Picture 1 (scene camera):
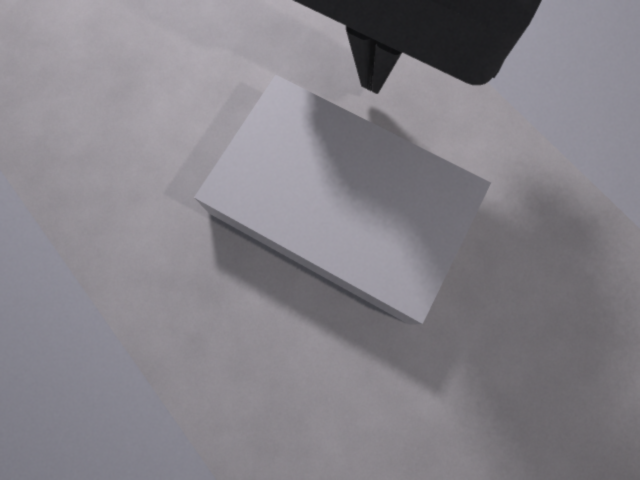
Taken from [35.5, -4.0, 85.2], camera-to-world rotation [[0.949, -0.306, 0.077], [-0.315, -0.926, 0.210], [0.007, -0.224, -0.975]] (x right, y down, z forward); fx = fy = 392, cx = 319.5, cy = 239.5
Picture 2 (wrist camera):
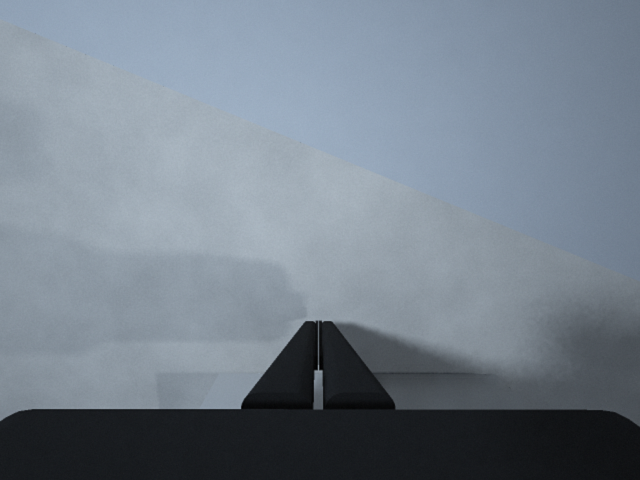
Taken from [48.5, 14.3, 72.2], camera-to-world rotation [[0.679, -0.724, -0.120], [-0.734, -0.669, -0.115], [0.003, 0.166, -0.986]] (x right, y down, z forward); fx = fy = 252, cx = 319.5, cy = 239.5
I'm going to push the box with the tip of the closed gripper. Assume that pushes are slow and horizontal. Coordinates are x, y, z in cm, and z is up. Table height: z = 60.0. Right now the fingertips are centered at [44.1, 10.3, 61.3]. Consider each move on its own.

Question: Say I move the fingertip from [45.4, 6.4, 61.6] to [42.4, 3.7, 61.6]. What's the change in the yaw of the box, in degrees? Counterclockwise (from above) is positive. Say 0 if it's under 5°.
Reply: -6

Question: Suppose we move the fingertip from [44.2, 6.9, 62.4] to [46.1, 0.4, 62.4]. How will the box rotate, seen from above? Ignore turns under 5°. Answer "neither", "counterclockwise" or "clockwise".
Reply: clockwise

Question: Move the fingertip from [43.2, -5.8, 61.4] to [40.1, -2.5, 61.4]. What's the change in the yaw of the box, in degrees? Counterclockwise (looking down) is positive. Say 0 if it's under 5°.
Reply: -9
